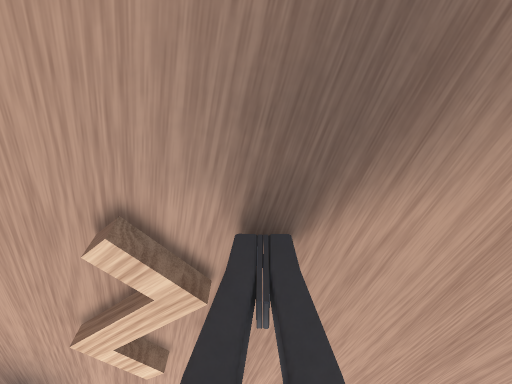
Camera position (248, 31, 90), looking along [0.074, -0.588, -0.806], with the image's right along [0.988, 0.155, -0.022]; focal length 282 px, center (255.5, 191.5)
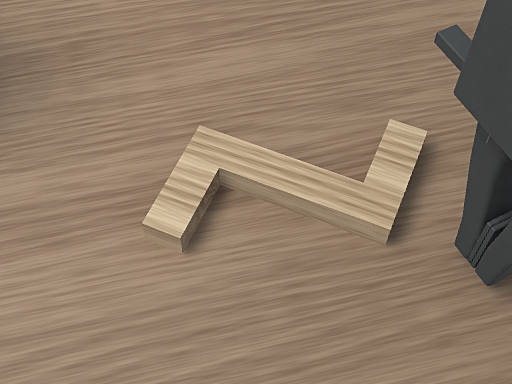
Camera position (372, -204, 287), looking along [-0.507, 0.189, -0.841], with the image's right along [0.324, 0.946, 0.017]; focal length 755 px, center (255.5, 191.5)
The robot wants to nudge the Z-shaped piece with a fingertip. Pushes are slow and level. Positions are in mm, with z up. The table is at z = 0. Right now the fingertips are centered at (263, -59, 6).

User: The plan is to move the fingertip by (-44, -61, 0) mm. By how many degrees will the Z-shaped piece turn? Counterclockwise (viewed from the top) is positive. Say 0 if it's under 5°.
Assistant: -8
